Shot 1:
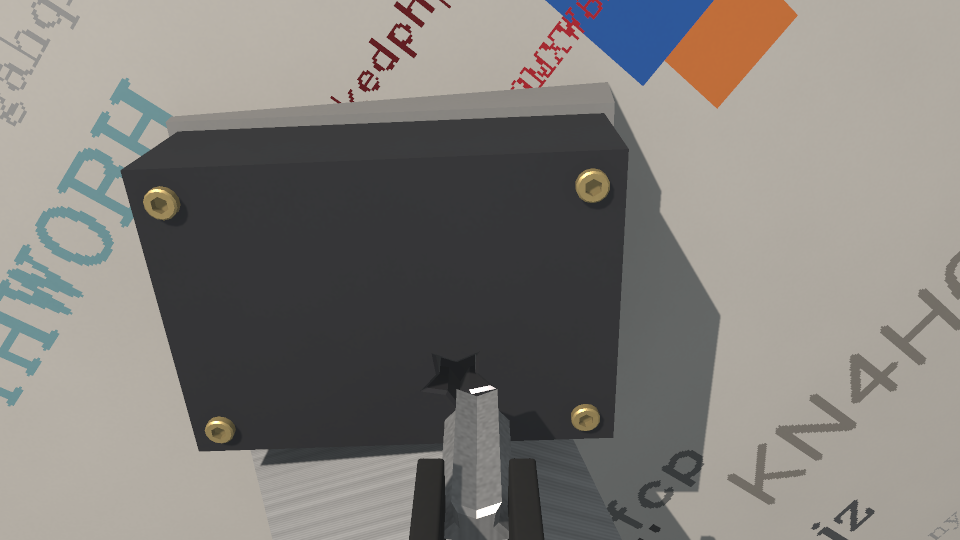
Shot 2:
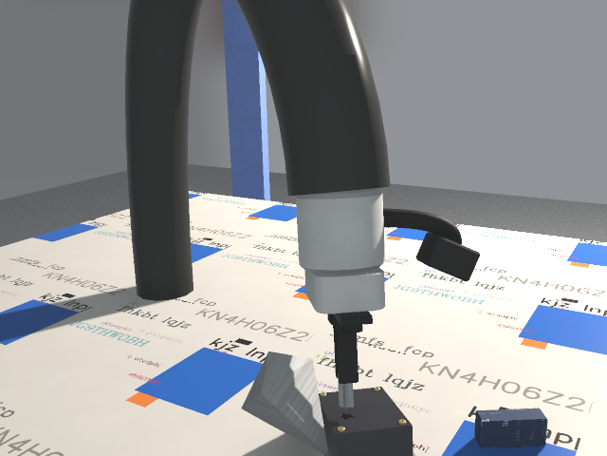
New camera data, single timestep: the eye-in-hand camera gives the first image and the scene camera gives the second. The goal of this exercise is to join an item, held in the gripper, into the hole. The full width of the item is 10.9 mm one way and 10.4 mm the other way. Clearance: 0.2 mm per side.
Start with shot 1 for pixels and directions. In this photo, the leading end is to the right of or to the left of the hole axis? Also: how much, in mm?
3.5 mm right
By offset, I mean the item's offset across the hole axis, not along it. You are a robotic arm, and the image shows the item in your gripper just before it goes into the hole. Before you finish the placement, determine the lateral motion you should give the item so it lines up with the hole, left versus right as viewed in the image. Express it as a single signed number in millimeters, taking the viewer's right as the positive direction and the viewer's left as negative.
-3.5 mm
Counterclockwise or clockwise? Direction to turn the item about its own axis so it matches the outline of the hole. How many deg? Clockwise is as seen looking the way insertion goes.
3 degrees counterclockwise
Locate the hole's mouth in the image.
(457, 379)
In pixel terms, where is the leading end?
(477, 409)
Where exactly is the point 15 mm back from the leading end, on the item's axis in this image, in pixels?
(476, 471)
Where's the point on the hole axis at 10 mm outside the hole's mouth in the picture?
(455, 414)
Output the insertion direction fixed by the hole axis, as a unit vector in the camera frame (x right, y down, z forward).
[0.00, -0.43, 0.90]
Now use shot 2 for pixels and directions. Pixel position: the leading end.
(346, 406)
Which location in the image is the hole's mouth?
(346, 415)
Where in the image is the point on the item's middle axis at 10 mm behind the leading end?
(346, 393)
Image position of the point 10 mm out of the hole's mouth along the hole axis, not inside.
(345, 403)
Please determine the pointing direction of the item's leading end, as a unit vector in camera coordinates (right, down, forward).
[0.05, 0.99, 0.11]
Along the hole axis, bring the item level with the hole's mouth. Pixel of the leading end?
(347, 417)
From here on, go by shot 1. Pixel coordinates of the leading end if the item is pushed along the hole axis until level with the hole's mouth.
(477, 379)
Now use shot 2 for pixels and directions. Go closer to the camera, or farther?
Farther.
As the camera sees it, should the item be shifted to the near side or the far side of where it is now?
the far side
